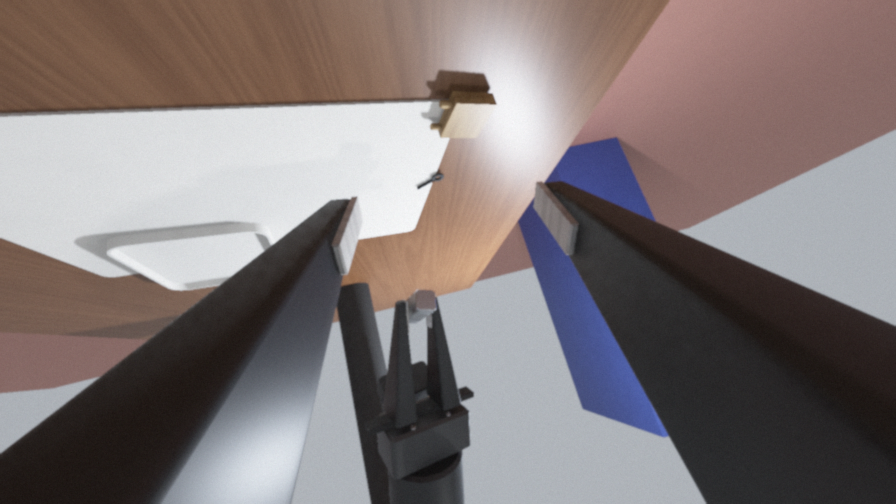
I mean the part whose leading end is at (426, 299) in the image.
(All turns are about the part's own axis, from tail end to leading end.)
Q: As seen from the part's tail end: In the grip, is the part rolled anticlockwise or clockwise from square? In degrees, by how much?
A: anticlockwise, 12°
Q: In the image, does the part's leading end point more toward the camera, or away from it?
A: toward
